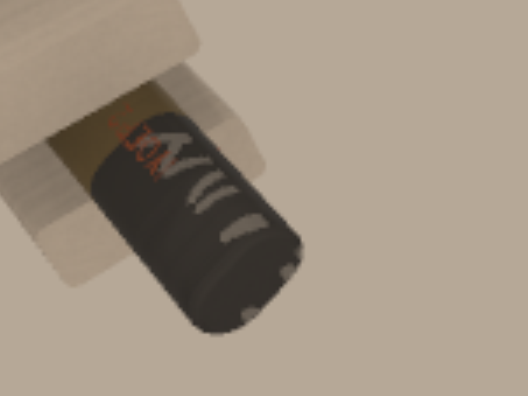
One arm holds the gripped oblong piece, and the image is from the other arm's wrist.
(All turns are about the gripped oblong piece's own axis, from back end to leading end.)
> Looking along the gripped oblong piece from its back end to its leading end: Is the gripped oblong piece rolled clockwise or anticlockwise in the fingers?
clockwise
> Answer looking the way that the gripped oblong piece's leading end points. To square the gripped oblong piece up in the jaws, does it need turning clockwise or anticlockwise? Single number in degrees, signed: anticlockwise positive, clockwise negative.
22
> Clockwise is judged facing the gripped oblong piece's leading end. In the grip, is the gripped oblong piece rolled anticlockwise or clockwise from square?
anticlockwise
